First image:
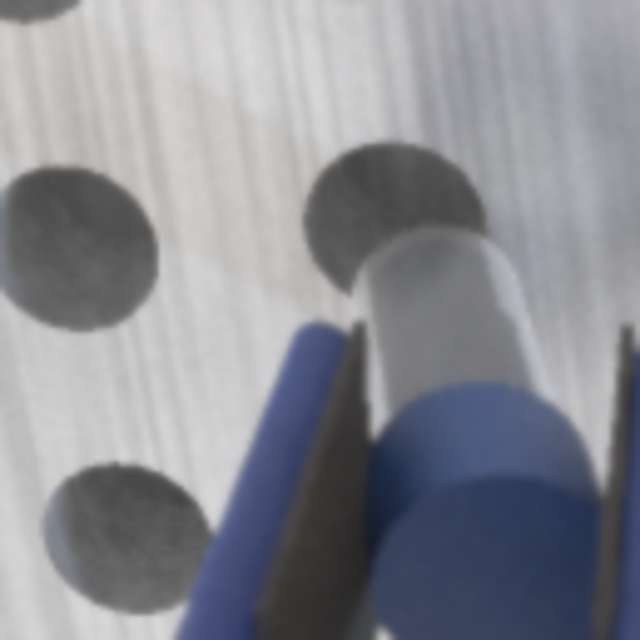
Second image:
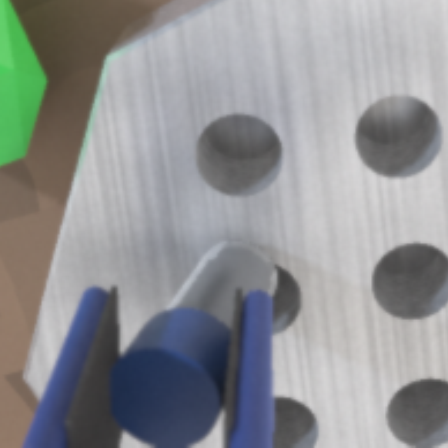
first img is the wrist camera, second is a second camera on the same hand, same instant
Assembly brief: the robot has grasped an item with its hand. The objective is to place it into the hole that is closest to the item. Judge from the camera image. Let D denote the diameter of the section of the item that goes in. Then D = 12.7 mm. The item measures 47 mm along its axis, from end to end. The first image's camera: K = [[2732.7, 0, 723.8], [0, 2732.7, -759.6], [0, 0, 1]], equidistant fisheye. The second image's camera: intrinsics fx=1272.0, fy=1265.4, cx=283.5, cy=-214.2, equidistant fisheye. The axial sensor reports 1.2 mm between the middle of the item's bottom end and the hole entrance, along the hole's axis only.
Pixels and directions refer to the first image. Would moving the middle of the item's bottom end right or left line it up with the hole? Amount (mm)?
left, 4.4 mm
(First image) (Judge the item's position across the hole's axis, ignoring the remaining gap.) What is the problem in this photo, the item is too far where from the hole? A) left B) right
B
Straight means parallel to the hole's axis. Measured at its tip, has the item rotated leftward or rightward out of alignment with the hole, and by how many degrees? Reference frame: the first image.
Leftward, 10°
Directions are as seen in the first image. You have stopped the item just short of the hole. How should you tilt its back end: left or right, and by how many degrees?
Left, 10°
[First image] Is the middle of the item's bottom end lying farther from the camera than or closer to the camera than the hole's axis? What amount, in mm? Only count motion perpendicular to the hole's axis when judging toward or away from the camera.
farther, 4.1 mm
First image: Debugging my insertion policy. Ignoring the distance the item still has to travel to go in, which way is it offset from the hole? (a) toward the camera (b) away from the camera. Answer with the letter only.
b
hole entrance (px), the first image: (395, 227)
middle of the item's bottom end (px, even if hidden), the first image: (435, 297)
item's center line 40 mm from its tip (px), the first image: (488, 533)
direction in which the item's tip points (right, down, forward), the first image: [-0.18, -0.01, 0.98]
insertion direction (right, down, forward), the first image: [0.00, 0.00, 1.00]
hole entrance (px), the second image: (258, 299)
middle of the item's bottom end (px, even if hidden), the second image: (239, 273)
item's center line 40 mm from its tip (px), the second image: (175, 377)
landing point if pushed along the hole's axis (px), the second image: (240, 271)
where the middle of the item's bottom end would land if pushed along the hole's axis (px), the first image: (436, 291)
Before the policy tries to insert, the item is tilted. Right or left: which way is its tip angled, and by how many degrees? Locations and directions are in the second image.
Right, 10 degrees
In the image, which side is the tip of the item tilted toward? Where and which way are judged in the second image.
Right
